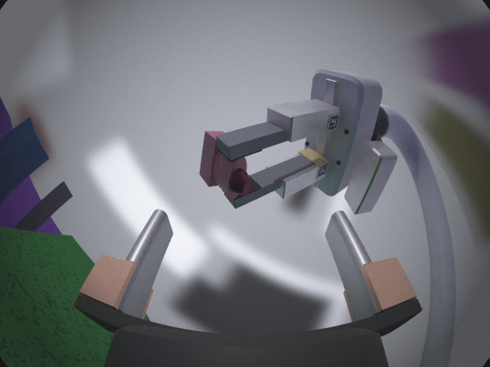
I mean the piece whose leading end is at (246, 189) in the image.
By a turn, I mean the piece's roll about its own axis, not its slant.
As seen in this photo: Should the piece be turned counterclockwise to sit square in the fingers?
yes
